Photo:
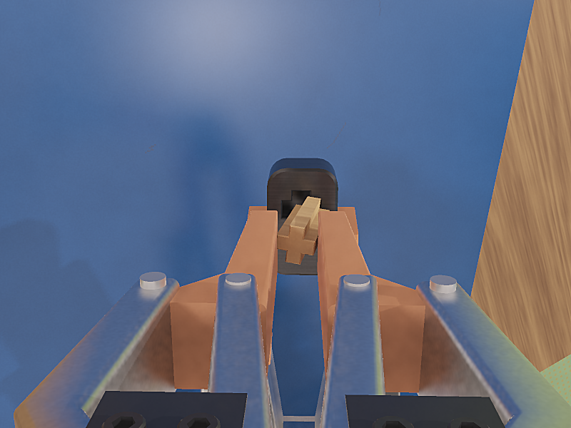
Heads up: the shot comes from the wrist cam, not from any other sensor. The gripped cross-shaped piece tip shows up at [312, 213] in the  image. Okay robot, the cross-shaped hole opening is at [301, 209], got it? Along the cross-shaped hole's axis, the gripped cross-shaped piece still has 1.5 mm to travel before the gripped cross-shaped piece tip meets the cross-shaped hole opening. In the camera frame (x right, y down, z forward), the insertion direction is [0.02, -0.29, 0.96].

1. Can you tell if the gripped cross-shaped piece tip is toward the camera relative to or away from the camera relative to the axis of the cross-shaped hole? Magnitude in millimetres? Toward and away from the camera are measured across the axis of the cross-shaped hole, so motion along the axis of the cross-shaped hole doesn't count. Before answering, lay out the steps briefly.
Tip at [312, 213], cross-shaped hole at [301, 209]
Gap along the axis ≈ 1.5 mm
Pushed straight in, it lands at [312, 211]
Its miss has a component of 2.4 px away from the camera
Scale that way ≈ 3.18 px/mm
Offset = 2.4 / 3.18 = 0.8 mm
Answer: Away, 0.8 mm
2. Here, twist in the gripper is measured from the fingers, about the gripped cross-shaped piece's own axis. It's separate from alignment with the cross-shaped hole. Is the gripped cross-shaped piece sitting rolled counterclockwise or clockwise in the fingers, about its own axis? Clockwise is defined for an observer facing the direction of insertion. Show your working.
Across its tip, its midline runs from [295, 210] to [328, 216]
Square in the fingers, that would run from [295, 212] to [328, 214]
So it's rolled about 7° clockwise
Answer: Clockwise
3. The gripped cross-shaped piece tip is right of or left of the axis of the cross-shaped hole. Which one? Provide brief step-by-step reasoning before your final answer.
Tip at [312, 213], cross-shaped hole at [301, 209]
Gap along the axis ≈ 1.5 mm
Pushed straight in, it lands at [312, 211]
Its miss has a component of 10.8 px right
Scale that way ≈ 3.33 px/mm
Offset = 10.8 / 3.33 = 3.2 mm
Answer: Right
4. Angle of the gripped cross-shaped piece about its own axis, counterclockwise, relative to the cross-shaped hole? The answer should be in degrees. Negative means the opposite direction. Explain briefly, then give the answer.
Across its tip, its midline runs from [295, 210] to [328, 216]
Matched to the cross-shaped hole, that would run from [295, 212] to [328, 214]
So it's rolled about 7° clockwise
Answer: -7
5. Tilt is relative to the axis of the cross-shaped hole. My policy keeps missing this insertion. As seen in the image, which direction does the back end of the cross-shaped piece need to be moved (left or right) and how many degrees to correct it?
Right, 10 degrees
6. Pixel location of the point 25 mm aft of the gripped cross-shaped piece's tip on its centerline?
[297, 240]
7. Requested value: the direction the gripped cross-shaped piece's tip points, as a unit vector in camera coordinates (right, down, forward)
[0.19, -0.28, 0.94]
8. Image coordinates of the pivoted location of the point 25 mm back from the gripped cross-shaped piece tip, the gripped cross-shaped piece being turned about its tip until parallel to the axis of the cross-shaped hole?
[313, 241]
